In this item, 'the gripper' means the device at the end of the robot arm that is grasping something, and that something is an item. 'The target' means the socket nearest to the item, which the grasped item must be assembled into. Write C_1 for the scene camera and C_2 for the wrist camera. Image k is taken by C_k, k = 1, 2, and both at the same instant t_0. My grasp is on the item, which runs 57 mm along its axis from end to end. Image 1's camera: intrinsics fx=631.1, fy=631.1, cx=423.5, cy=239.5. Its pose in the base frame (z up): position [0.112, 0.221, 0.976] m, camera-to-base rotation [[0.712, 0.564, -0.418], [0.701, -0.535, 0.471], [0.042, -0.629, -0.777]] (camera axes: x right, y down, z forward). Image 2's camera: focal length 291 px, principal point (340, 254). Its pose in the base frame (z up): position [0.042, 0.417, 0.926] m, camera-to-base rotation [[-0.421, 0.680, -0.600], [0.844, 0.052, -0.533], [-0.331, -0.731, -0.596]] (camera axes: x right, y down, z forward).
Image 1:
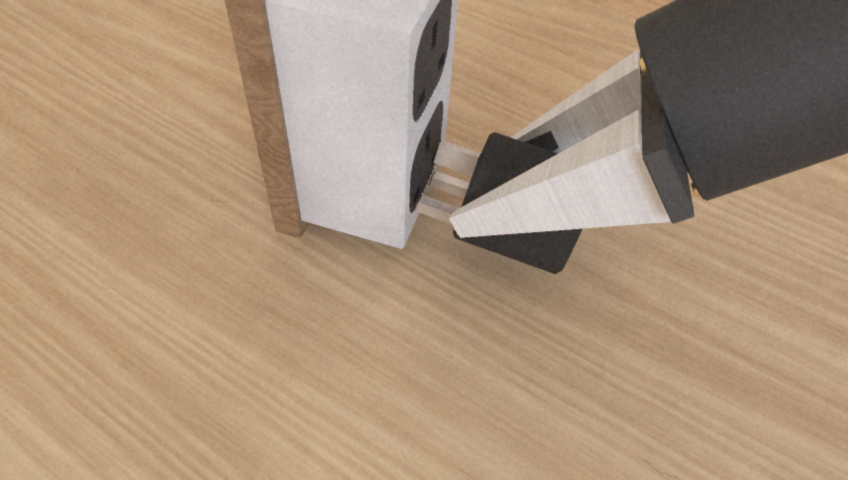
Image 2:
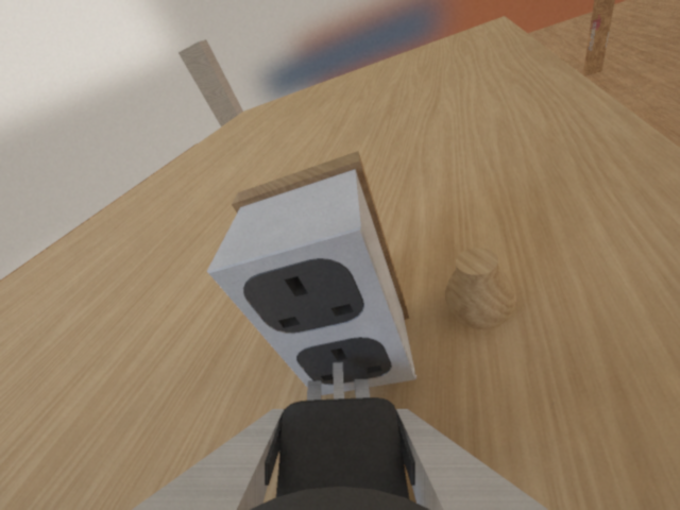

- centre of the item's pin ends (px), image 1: (431, 168)
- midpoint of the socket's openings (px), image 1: (426, 157)
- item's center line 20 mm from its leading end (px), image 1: (481, 186)
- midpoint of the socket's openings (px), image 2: (344, 363)
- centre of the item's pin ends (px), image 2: (337, 372)
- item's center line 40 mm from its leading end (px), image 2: (341, 484)
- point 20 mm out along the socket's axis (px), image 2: (345, 409)
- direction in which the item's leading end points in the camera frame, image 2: [-0.04, -0.72, 0.70]
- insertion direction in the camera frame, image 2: [0.00, -0.63, 0.78]
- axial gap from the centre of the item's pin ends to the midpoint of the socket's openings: 3 mm
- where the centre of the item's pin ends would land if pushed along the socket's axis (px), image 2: (337, 366)
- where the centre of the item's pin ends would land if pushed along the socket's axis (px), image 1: (423, 166)
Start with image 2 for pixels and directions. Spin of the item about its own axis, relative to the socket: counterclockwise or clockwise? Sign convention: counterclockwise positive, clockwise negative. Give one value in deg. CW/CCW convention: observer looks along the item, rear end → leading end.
-19.3
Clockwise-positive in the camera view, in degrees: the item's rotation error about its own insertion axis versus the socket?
19.3°
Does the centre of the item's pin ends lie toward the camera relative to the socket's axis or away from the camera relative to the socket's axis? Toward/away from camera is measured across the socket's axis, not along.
away
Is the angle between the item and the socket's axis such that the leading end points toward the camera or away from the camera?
toward
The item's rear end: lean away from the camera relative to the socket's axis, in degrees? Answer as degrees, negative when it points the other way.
+6.5
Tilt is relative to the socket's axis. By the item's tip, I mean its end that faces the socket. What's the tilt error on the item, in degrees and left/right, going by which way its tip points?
2.3° left
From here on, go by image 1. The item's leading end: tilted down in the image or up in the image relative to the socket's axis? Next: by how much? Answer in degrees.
up, 4.8°
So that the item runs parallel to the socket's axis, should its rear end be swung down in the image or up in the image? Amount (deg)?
up, 4.8°
